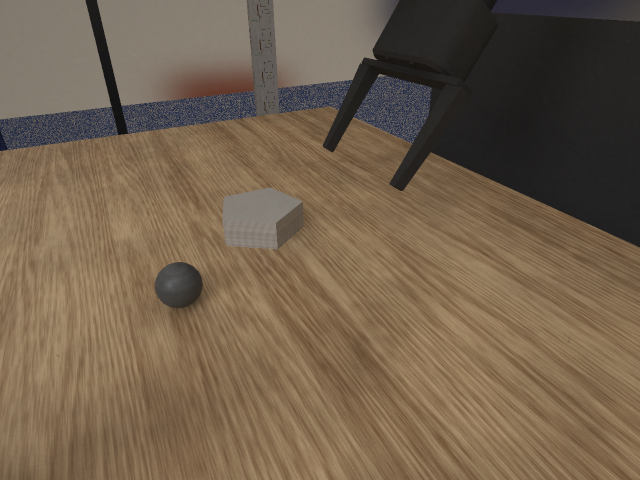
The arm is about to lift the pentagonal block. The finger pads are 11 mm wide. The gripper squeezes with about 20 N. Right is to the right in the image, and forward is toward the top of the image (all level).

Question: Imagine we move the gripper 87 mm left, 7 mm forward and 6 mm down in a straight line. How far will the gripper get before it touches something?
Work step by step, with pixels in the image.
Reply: Path of the gripper's tip: (357, 166) to (264, 171)
Height above the table: 50 mm to 44 mm
Nothing is in the way.
Answer: All the way
